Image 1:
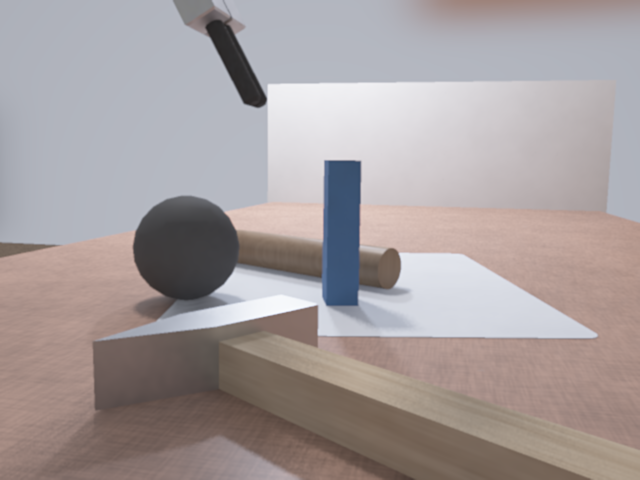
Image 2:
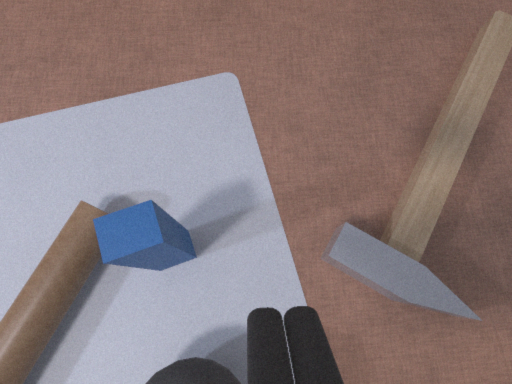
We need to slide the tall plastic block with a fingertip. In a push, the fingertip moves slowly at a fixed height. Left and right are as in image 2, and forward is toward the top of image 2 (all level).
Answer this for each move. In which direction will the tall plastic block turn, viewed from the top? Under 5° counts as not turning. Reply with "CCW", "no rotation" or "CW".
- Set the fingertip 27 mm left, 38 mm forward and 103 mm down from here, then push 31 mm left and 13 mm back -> CW
